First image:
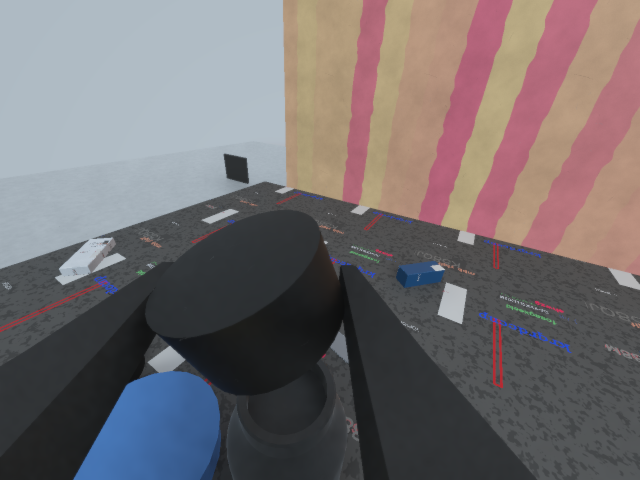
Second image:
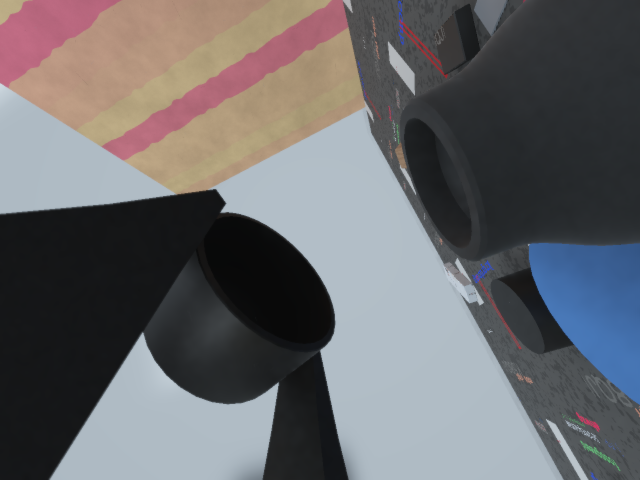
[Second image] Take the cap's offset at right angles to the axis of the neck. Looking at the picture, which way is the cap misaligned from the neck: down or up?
Down

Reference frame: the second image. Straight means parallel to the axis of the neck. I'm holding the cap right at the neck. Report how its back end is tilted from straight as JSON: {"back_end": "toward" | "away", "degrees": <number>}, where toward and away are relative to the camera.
{"back_end": "away", "degrees": 7.3}

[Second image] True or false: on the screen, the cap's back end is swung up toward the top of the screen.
False

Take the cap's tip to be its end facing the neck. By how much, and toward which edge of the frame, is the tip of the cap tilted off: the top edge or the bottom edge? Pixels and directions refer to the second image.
19.6° toward the top edge

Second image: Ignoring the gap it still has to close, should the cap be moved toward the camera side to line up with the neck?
No

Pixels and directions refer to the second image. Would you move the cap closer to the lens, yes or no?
No

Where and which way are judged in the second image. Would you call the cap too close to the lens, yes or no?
Yes
